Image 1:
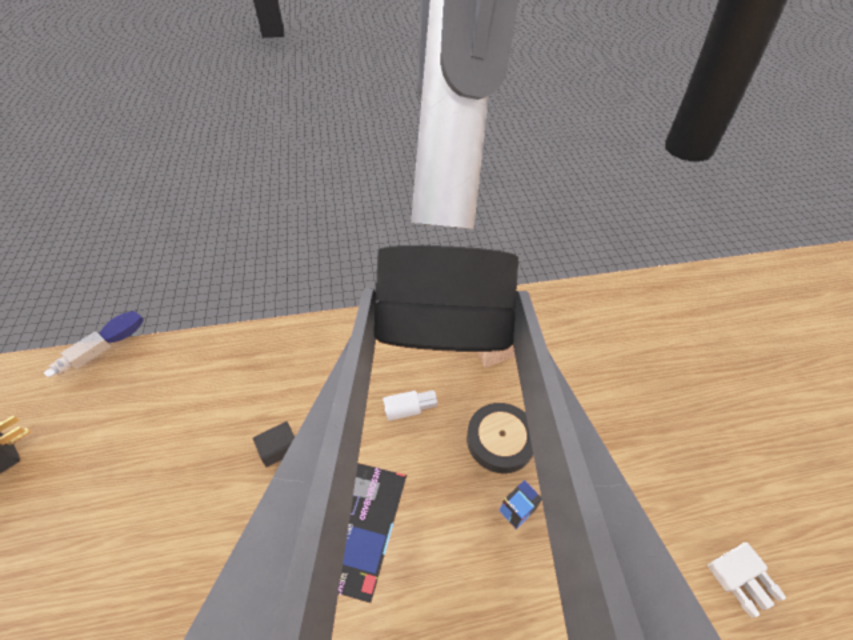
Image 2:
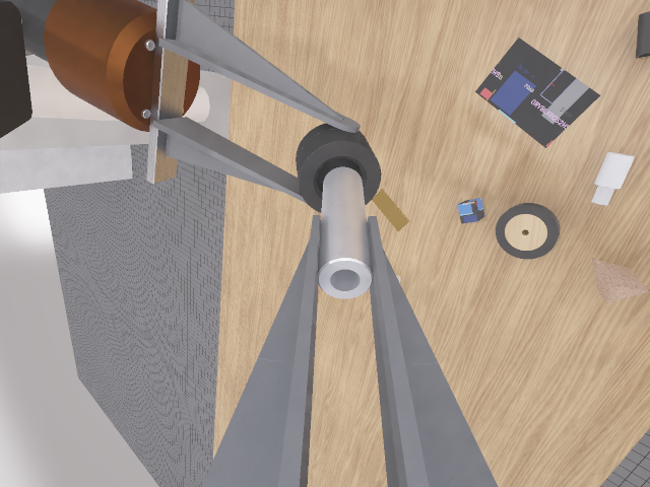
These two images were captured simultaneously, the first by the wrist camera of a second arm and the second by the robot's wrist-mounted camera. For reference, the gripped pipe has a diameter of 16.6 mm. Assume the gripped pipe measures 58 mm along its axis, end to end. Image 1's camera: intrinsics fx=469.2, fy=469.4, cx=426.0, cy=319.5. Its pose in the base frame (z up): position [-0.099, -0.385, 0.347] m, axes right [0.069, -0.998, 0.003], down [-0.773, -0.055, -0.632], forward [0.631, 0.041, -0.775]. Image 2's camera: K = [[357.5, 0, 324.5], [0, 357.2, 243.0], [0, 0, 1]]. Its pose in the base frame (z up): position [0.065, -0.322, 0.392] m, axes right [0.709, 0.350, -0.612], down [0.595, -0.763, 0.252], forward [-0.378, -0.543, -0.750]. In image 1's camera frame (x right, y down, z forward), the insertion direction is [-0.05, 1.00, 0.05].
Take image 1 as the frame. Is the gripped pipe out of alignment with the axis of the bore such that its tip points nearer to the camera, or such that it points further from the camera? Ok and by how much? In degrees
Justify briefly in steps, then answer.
Tip at [442, 225]
30 mm back along its center line: [454, 104]
If it were straight, that would be at [448, 109]
The difference has a component of 6.6 px nearer to the camera
At about 1.6 px/mm, that's 6.6 / 1.6 = 4.1 mm
Its rear end leans asin(4.1 / 30) = 8° that way, so its tip points further from the camera
Final answer: further, 8°

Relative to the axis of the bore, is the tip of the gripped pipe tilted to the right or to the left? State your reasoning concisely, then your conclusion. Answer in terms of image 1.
Tip at [442, 225]
30 mm back along its center line: [454, 104]
If it were straight, that would be at [448, 109]
The difference has a component of 5.5 px to the right
At about 3.92 px/mm, that's 5.5 / 3.92 = 1.4 mm
Its rear end leans asin(1.4 / 30) = 3° that way, so its tip points to the left
Final answer: left
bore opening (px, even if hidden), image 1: [447, 253]
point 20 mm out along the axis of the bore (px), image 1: [452, 177]
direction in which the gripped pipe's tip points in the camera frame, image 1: [-0.10, 0.98, 0.19]
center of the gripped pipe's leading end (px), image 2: [342, 184]
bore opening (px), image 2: [340, 181]
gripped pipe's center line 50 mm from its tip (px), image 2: [344, 262]
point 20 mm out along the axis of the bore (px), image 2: [348, 205]
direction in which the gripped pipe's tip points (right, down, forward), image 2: [0.03, -0.61, 0.79]
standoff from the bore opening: 7.1 mm
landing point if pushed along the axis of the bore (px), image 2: [340, 177]
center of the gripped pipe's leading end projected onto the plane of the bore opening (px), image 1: [440, 252]
